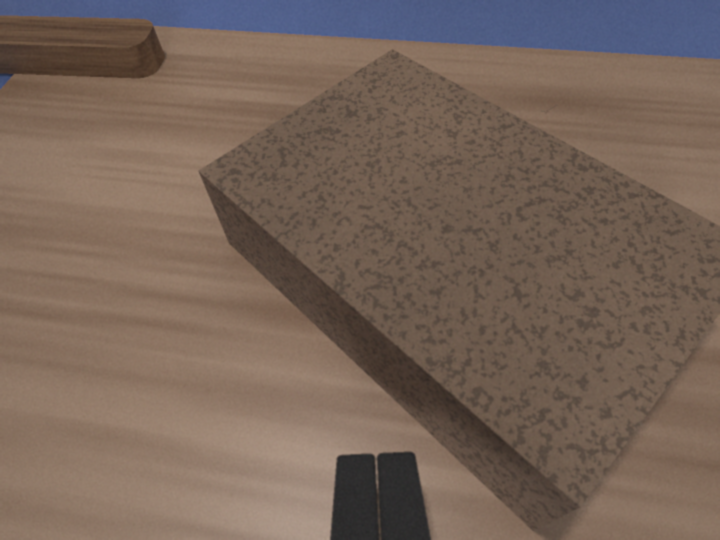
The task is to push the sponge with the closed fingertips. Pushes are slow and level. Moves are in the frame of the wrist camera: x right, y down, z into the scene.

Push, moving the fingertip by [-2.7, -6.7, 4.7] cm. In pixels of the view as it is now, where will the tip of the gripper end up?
[268, 148]

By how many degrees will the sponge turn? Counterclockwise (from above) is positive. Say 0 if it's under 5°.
-19
